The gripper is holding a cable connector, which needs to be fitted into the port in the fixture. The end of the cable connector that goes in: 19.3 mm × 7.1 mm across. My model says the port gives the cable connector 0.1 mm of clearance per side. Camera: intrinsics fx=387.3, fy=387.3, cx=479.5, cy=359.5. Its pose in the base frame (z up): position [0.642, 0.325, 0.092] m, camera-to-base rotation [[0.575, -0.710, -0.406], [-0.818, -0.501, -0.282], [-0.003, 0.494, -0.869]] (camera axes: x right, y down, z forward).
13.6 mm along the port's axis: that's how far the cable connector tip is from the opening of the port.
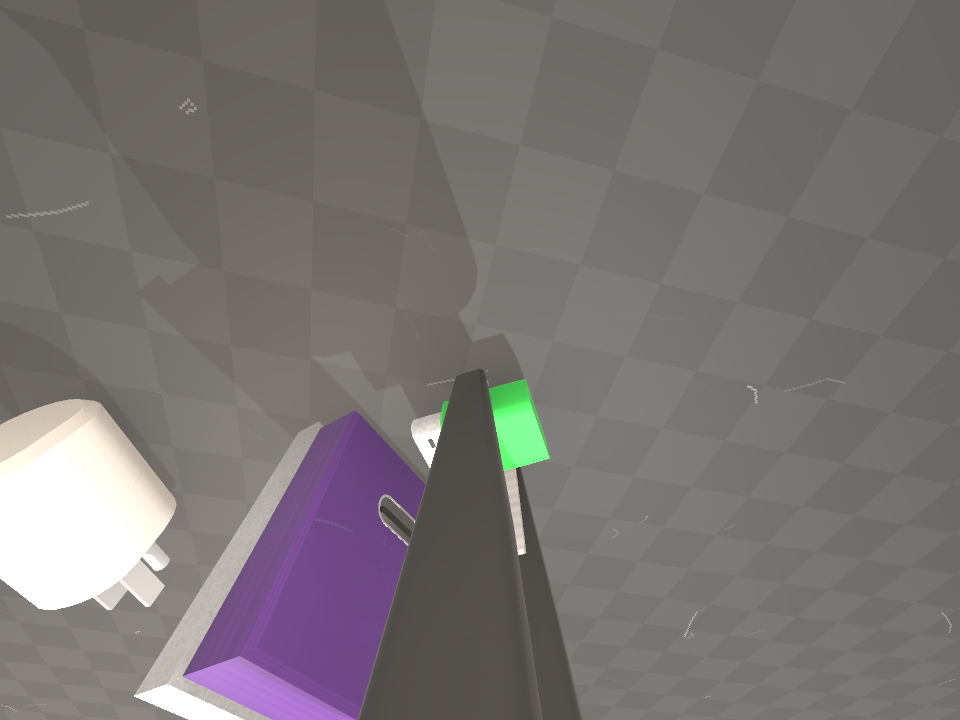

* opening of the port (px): (402, 524)
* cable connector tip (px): (425, 449)
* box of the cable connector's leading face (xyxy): [410, 420, 438, 478]
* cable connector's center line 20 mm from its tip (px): (494, 430)
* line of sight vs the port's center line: 56°
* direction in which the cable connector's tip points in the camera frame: [-0.94, 0.29, 0.15]
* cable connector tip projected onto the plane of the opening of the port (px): (386, 467)
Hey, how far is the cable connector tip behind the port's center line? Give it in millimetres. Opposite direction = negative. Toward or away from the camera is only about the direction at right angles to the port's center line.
1.5
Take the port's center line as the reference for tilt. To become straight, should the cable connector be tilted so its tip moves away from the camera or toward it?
It should be tilted so its tip moves away from the camera.
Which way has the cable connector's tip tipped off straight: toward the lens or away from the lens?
Toward the lens, by 8°.
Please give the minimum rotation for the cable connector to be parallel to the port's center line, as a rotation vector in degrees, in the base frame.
[0, -1, 12]
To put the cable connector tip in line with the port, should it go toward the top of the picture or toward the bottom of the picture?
down
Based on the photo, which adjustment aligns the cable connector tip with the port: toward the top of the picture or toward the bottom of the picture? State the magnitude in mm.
down, 15.9 mm
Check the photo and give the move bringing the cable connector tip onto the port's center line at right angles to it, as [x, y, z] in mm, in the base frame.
[-4.6, -10.3, 11.3]
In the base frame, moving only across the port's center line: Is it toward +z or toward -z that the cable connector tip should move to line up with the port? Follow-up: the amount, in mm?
+z, 11.3 mm
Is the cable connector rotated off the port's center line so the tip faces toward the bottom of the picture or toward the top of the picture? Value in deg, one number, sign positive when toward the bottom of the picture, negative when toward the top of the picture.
-8
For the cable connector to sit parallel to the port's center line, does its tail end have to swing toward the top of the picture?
yes
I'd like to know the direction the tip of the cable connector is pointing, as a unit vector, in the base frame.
[-0.81, 0.58, 0.01]
